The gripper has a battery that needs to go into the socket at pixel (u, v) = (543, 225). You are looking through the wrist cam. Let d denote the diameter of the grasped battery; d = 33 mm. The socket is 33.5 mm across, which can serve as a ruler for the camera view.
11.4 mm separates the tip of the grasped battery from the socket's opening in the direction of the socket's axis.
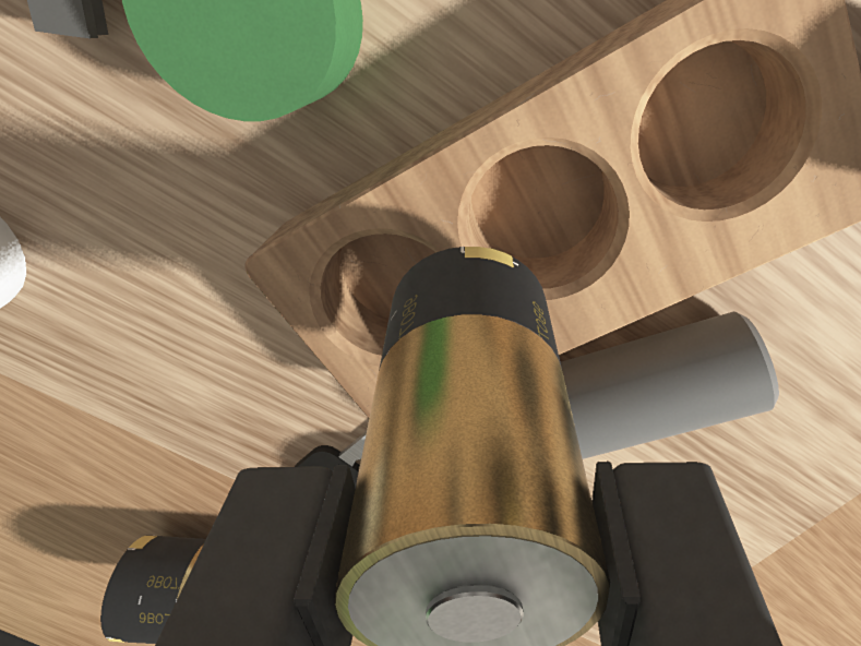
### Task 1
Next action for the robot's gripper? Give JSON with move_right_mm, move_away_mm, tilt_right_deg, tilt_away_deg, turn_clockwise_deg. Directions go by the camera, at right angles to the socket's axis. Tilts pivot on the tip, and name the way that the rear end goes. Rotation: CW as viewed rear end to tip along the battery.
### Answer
{"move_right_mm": 16.4, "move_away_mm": -15.2, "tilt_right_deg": -3, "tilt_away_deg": -6, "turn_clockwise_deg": 0}

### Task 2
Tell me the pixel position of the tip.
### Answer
x=469, y=313

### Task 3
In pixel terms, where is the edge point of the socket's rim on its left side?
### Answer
x=467, y=227

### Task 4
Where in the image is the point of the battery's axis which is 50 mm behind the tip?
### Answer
x=473, y=525

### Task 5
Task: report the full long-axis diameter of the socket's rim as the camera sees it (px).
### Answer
154 px

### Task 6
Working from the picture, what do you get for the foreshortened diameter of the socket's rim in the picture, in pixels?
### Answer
143 px

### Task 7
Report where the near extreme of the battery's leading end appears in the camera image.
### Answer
x=464, y=245

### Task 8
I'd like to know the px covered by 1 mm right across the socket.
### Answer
4.6

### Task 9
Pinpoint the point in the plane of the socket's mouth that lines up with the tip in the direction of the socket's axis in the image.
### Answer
x=472, y=289

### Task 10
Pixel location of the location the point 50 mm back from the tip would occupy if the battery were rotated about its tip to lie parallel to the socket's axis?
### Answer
x=451, y=500

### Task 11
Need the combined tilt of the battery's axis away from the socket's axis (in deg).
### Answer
7°

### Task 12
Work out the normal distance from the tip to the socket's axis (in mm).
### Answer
22 mm
